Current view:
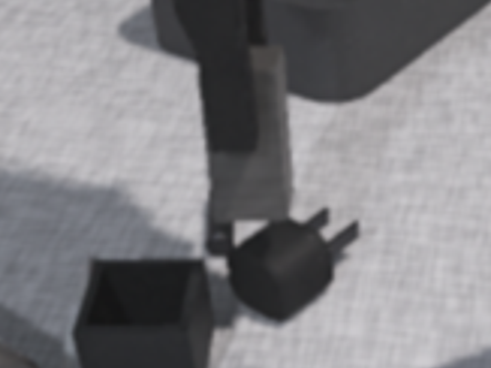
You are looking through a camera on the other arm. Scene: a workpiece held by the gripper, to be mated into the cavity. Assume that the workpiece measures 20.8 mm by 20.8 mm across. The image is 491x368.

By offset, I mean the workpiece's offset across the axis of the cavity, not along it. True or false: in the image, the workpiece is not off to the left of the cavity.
True
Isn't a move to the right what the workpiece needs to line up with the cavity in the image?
No
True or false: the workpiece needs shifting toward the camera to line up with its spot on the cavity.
True
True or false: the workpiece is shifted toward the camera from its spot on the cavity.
False
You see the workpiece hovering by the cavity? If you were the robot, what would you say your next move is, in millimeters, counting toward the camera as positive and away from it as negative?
+8 mm
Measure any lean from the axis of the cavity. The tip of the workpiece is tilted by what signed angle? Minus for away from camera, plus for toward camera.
+11°
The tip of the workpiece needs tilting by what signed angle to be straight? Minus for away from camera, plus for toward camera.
-11°
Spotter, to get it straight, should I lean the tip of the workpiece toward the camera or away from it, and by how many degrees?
Away from the camera, 11°
